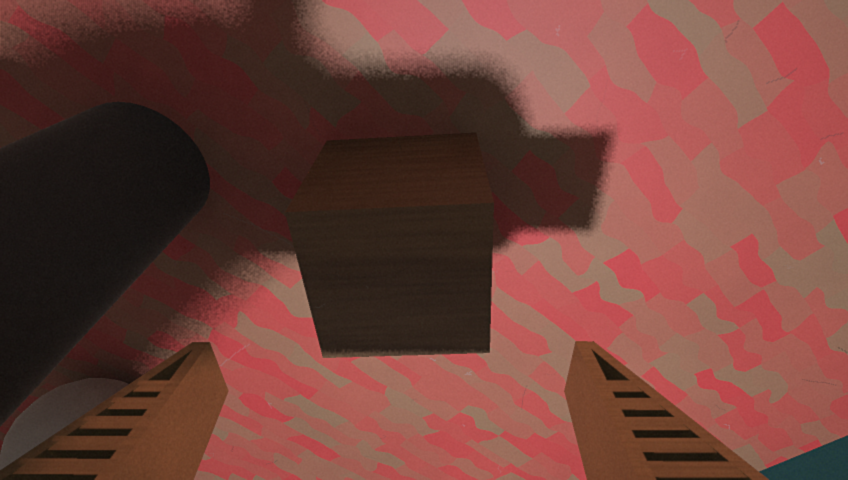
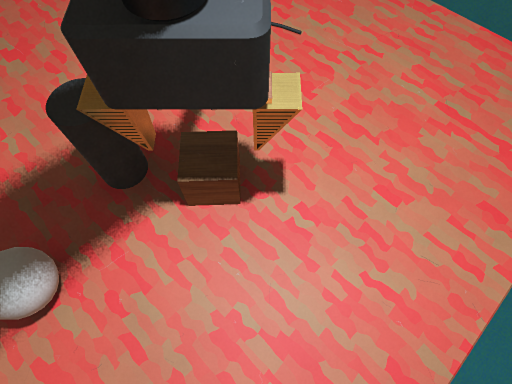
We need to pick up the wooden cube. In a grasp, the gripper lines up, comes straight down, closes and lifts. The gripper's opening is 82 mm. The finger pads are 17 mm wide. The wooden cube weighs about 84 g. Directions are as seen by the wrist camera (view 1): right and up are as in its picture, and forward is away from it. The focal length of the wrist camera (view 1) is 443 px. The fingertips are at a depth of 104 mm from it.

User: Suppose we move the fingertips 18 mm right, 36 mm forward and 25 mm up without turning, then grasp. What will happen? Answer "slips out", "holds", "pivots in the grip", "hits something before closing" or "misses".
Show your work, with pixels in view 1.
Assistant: Open fingertips: (329, 256) and (589, 254)
Their height above the table: 32 mm
Way in: a finger hits the wooden cube at (300, 271).
Answer: hits something before closing

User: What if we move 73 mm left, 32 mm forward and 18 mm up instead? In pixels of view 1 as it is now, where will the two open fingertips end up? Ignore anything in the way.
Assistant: (32, 279) and (296, 278)
